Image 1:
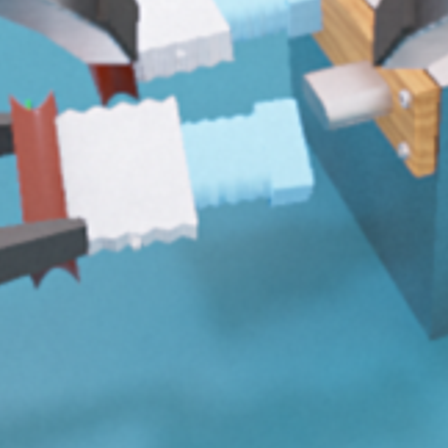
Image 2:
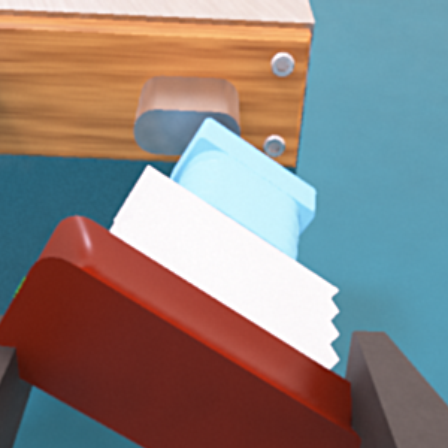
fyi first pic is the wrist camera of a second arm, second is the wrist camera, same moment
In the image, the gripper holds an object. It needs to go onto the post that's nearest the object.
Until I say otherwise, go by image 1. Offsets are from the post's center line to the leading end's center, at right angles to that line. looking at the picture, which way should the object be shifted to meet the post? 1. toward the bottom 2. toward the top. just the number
2
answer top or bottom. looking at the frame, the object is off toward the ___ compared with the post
bottom
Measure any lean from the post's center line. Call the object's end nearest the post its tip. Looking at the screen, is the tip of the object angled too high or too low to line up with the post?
Too low
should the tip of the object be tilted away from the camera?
yes
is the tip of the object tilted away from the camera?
no
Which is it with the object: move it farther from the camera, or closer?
Move it farther from the camera, 5.6 mm.
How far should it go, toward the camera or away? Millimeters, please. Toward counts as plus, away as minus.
-5.6 mm
